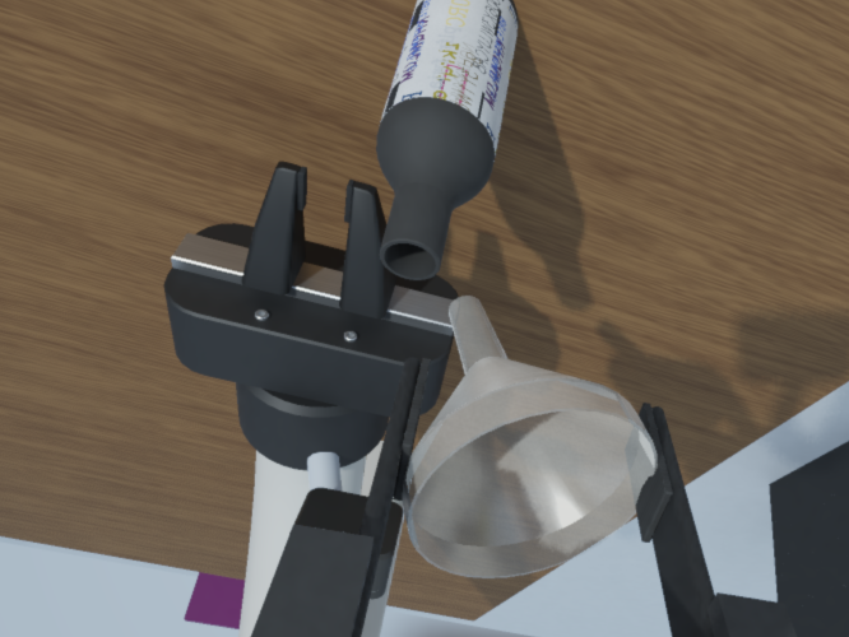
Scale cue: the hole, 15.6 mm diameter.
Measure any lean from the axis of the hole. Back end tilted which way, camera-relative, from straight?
Toward the camera.

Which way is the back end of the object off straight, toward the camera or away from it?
Toward the camera, by 20.5°.

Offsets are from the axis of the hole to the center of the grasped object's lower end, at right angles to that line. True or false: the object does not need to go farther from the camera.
True

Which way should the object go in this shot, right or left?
It should go left.

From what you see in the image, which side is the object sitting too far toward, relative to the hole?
The right

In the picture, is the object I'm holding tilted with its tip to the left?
Yes

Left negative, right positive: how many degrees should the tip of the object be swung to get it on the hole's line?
17.6°

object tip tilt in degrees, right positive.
-17.6
